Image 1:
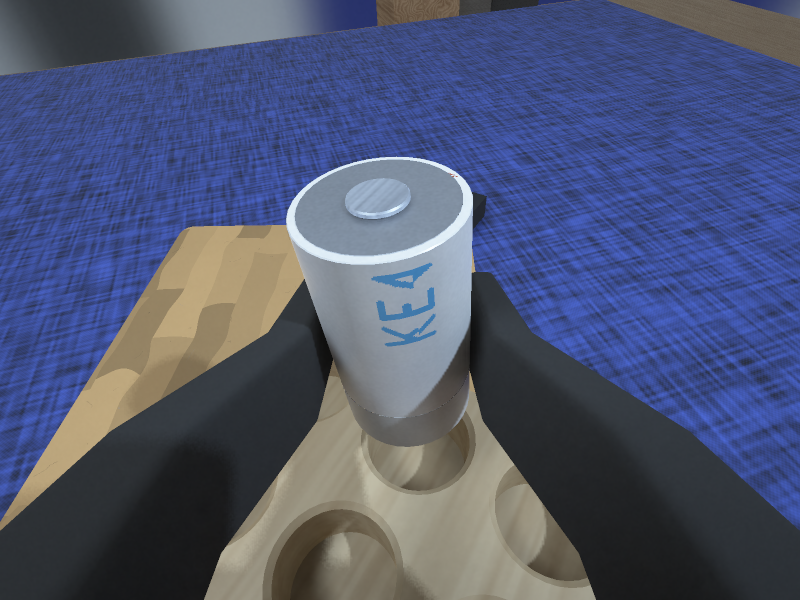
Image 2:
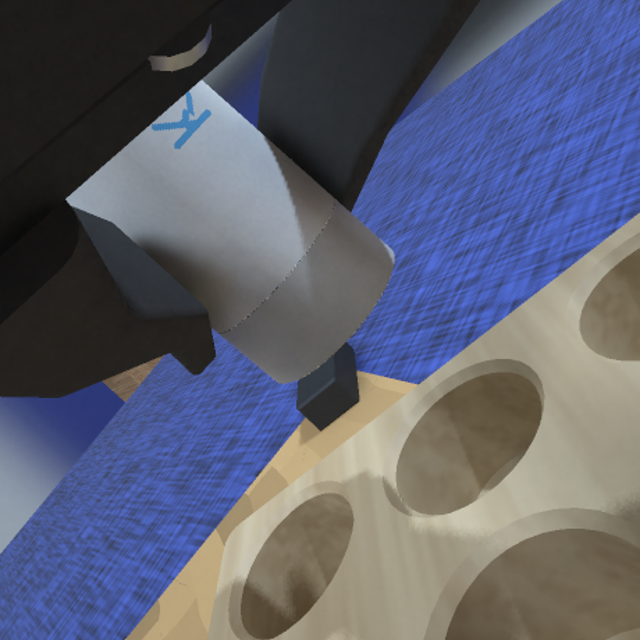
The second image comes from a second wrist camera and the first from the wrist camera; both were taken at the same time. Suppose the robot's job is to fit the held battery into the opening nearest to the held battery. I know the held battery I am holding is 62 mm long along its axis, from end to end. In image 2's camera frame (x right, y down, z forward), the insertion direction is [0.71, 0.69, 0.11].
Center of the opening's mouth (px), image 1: (418,435)
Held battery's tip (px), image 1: (408,390)
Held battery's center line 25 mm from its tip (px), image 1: (399,332)
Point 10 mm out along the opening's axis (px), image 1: (417,421)
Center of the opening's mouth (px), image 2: (456,432)
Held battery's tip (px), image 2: (331,314)
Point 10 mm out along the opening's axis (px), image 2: (423,400)
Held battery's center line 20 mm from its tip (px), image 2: (252,245)
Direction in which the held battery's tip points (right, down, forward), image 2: [0.75, 0.64, 0.12]
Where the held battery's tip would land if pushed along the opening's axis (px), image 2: (467,446)
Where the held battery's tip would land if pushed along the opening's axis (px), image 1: (411,451)

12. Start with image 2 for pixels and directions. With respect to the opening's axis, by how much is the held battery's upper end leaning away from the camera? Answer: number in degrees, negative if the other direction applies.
-1

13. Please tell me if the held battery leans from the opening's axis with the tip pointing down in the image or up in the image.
Up

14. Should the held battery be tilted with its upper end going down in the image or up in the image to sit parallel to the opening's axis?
Up

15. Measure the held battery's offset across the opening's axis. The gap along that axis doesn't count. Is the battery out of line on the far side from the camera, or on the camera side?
On the camera side, 6 mm.

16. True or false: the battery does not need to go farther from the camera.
False
